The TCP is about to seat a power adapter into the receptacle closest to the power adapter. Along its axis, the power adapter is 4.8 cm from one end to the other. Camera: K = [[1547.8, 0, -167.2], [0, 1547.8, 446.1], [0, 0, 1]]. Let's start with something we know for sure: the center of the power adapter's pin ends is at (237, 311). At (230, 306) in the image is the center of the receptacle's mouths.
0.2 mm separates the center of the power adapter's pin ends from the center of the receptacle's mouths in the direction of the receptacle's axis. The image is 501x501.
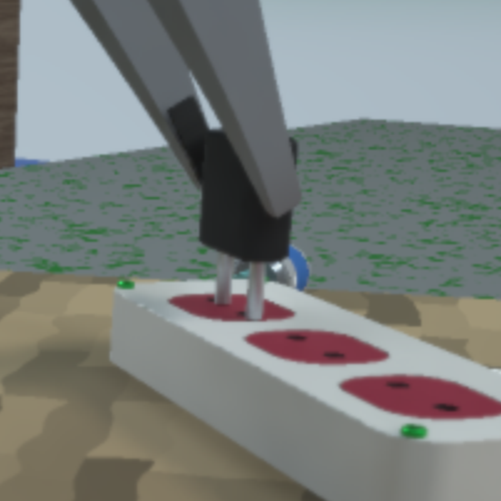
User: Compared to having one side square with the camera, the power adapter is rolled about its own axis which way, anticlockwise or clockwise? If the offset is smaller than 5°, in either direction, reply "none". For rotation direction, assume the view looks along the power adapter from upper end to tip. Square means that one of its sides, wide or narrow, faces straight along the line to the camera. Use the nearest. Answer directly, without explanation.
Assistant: Anticlockwise
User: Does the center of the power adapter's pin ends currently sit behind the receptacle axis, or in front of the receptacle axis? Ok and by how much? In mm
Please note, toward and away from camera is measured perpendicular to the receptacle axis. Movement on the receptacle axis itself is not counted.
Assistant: Hard to tell from this view: probably between 14.0 mm in front and 1.0 mm behind. A closer look or another angle would help.
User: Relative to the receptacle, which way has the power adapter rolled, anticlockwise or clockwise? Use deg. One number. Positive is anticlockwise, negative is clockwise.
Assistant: 0
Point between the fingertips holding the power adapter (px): (249, 198)
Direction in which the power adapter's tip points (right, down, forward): [0.00, 0.95, 0.30]
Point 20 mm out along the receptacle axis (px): (236, 235)
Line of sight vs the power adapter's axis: 78°
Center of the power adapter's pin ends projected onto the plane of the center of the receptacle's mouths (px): (237, 312)
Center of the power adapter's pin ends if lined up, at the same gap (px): (230, 306)
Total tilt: 0°
